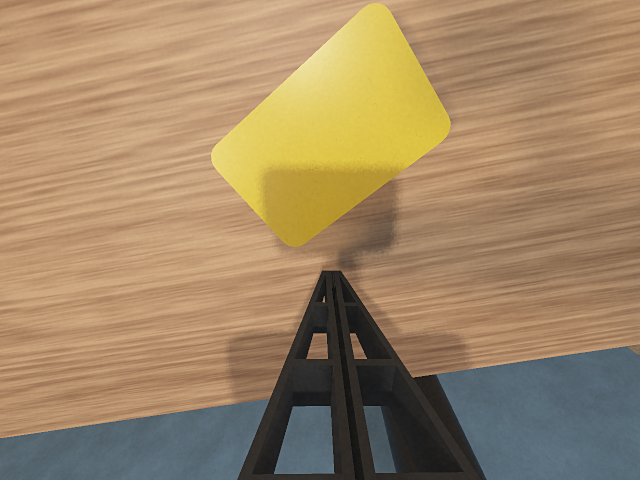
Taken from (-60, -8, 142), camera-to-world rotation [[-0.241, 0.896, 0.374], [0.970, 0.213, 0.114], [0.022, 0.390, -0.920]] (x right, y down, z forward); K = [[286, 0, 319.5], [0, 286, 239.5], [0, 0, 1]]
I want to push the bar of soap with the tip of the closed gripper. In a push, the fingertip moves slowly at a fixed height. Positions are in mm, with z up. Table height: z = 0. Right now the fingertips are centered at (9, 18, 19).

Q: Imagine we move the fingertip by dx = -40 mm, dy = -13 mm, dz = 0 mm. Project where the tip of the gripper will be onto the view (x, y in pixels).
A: (326, 197)

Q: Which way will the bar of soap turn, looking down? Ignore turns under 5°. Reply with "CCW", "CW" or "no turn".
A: CW
